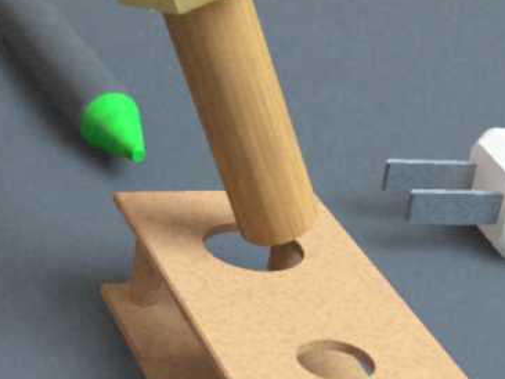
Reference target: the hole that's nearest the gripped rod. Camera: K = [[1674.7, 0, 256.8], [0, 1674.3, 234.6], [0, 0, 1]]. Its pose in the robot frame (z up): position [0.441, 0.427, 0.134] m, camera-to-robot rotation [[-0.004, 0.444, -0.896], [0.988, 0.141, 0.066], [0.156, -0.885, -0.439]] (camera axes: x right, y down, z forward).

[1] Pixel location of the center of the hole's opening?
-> [253, 246]
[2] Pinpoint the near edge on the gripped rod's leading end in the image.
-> [278, 244]
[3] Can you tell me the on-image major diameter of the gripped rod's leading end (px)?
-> 82 px
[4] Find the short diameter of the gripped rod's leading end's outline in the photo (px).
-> 46 px
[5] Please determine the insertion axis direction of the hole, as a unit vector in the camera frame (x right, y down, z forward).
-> [-0.16, 0.88, 0.44]
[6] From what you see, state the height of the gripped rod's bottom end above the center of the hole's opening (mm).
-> 4.7 mm
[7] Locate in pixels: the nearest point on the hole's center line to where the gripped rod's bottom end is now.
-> [258, 219]
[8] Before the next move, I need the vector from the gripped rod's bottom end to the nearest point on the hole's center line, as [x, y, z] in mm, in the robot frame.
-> [0.8, -3.2, 0.0]
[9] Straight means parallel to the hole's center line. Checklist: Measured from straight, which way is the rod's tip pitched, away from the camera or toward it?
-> The tip is pitched 13° away from the camera.
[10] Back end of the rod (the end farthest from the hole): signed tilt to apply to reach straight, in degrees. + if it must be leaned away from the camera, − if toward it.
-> 13°
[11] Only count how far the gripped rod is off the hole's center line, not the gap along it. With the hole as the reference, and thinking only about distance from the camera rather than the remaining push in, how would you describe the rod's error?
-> Further from the camera than the target
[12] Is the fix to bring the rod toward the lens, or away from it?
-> Toward the lens, 1.1 mm.
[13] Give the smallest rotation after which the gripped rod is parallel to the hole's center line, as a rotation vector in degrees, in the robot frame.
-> [-25, -10, 0]
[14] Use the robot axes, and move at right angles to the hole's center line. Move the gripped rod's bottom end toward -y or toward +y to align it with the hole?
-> -y
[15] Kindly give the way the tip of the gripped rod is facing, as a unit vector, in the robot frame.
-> [-0.17, 0.41, -0.89]
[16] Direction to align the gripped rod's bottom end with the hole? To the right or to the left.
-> left
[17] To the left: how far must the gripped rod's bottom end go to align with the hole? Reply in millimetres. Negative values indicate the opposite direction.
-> +3.2
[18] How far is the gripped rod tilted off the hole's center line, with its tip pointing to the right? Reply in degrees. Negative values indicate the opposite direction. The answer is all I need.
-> +24
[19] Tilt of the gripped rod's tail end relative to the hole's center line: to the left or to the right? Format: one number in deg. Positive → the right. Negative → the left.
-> -24
